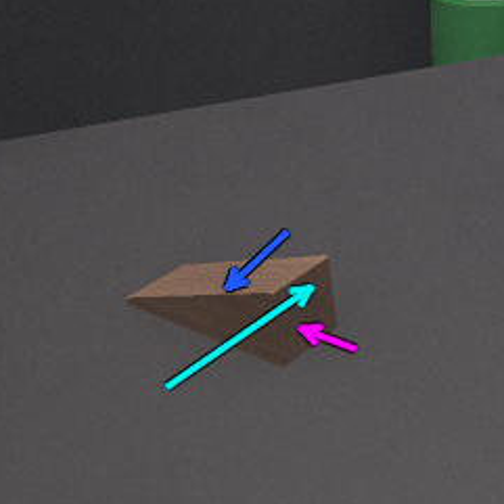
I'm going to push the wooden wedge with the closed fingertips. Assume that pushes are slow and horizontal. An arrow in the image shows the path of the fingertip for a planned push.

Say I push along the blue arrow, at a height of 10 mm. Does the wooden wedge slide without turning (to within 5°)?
No.
